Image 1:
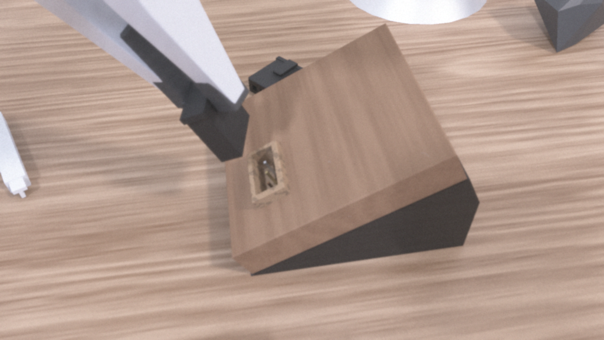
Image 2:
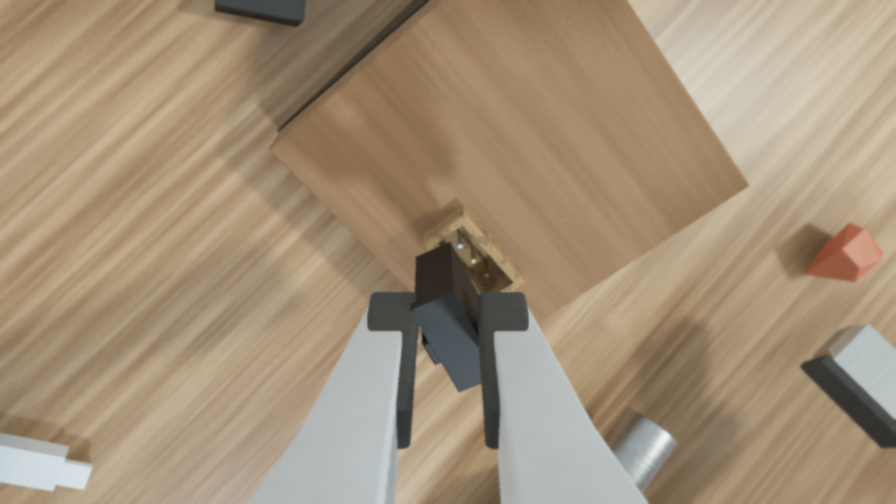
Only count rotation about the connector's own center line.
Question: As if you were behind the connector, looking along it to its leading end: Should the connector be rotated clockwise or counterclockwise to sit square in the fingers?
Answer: clockwise

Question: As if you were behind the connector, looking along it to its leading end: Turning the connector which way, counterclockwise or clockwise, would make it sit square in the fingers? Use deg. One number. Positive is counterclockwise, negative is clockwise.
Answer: -25.4

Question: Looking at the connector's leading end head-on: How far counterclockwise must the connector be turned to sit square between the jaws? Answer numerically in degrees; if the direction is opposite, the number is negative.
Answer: 25.4

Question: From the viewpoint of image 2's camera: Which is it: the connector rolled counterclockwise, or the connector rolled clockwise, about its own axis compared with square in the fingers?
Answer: counterclockwise
